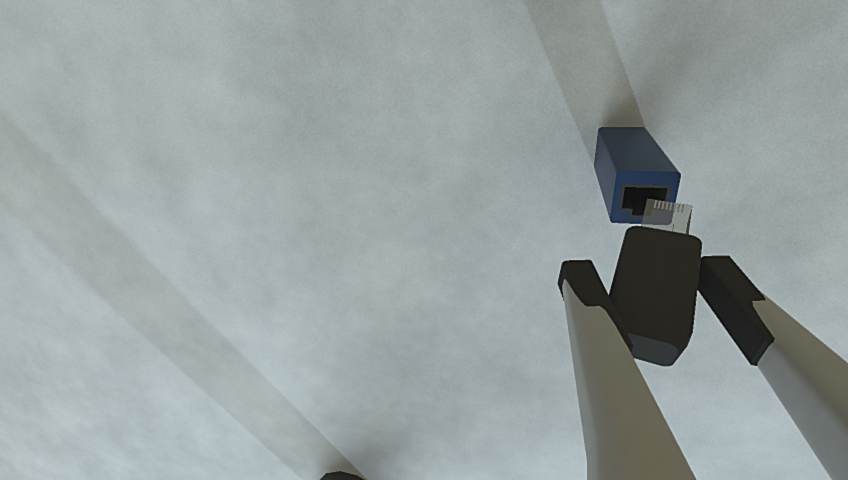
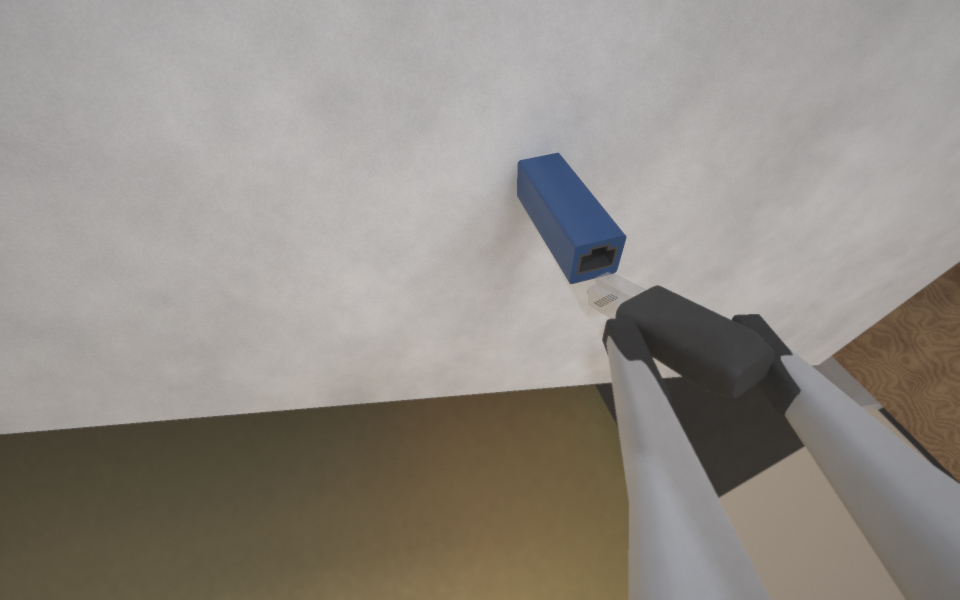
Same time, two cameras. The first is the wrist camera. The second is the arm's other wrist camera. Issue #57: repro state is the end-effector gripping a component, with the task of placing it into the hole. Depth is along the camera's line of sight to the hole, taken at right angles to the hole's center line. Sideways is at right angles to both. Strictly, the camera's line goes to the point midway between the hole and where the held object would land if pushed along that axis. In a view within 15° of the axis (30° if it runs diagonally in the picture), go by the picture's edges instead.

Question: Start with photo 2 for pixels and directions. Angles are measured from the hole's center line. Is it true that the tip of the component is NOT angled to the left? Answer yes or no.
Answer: no
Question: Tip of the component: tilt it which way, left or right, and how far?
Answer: 21° to the right
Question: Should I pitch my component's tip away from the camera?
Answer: No.
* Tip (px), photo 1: (667, 210)
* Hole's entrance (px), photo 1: (644, 198)
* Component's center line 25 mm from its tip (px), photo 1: (656, 270)
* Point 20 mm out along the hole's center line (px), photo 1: (657, 225)
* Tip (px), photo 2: (601, 289)
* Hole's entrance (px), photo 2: (597, 260)
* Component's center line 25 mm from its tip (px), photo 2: (665, 324)
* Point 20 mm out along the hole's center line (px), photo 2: (626, 303)
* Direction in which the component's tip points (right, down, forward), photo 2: [-0.50, -0.42, 0.76]
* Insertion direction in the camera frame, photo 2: [-0.28, -0.72, 0.64]
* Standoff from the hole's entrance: 11.4 mm
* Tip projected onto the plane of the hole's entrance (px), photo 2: (585, 265)
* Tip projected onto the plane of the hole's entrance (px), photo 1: (658, 195)
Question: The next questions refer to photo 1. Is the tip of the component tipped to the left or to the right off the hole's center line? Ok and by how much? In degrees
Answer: 21° right
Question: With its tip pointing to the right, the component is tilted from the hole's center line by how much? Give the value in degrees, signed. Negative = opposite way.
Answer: 21
